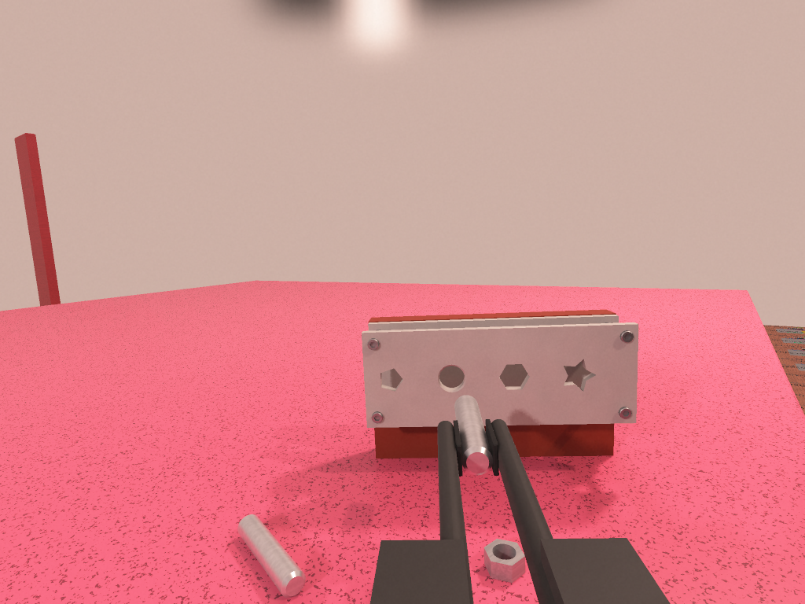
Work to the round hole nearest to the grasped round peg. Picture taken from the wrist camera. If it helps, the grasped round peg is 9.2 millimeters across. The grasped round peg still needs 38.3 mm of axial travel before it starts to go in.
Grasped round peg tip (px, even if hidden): (466, 405)
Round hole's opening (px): (452, 378)
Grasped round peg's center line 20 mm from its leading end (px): (470, 426)
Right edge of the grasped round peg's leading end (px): (474, 403)
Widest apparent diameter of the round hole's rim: 26 px
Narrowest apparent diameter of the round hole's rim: 24 px
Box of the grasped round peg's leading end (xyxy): [457, 397, 474, 413]
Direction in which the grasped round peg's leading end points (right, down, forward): [0.06, -0.14, 0.99]
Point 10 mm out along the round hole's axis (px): (453, 385)
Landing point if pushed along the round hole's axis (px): (460, 376)
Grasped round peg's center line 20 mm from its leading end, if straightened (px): (470, 425)
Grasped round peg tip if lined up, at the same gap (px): (456, 408)
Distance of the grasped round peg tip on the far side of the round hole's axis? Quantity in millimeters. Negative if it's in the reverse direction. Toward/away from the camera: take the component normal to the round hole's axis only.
-0.6
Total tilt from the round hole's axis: 0°
